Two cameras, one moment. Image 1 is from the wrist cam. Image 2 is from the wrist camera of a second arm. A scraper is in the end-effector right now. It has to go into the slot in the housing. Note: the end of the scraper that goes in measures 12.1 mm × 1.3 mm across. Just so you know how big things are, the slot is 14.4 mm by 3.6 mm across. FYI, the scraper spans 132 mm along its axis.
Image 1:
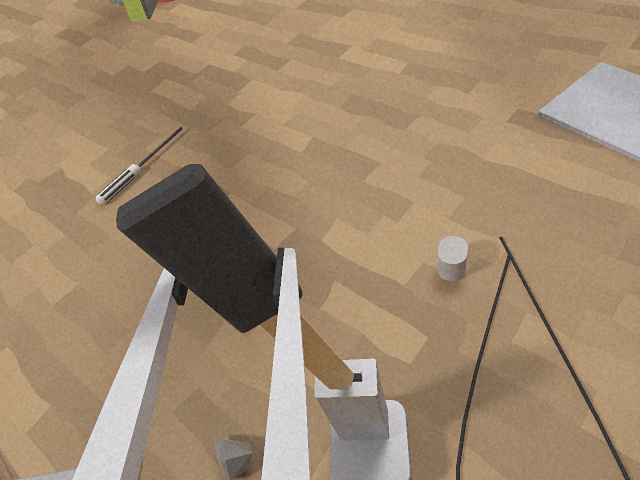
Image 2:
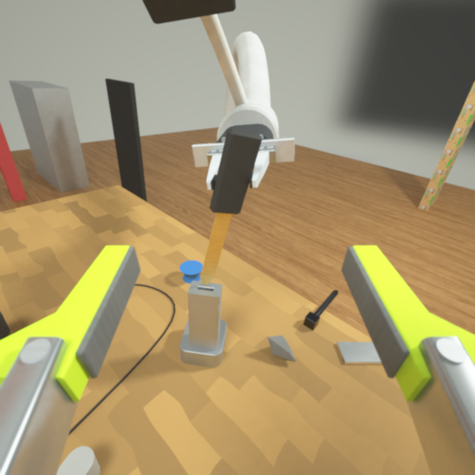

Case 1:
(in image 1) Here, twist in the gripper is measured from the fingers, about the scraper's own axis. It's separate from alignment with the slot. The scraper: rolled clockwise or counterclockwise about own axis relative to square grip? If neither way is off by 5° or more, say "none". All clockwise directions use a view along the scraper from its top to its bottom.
Counterclockwise
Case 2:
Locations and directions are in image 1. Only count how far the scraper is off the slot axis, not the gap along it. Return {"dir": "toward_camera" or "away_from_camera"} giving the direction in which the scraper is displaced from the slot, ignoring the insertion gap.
{"dir": "toward_camera"}
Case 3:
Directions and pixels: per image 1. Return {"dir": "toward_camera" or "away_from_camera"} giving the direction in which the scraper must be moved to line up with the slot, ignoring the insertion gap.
{"dir": "away_from_camera"}
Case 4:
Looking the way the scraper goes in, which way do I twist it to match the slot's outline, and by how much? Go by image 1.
Clockwise, 25°
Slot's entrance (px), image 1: (345, 377)
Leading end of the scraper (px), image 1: (347, 386)
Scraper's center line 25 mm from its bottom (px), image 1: (326, 365)
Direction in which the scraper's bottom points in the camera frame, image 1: [0.37, 0.56, 0.74]
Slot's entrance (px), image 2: (205, 288)
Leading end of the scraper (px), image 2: (205, 284)
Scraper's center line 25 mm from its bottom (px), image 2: (211, 262)
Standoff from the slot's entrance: 0.1 cm
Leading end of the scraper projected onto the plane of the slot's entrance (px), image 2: (205, 285)
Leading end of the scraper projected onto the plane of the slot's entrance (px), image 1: (347, 387)
